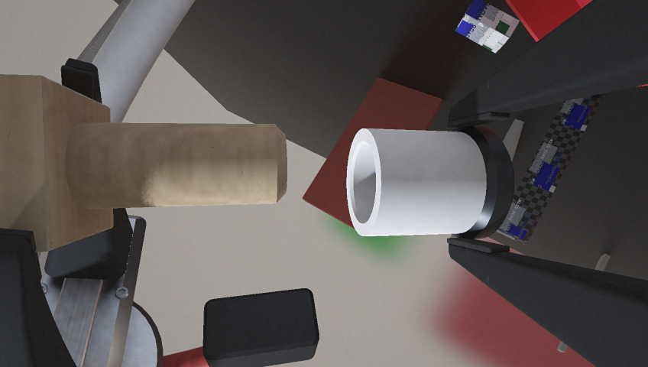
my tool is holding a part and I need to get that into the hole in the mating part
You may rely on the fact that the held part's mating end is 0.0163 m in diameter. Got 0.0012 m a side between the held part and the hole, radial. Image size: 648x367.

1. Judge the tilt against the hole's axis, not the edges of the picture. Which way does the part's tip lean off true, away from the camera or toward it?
Toward

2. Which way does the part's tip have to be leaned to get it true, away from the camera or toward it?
Away

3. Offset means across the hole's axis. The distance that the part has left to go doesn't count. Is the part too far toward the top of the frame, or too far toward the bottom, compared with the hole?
Too far toward the top

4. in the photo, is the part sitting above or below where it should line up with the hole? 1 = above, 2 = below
1

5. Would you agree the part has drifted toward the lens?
Yes

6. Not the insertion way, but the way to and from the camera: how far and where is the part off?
9.6 mm too close to the camera

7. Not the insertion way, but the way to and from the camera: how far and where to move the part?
9.6 mm farther from the camera
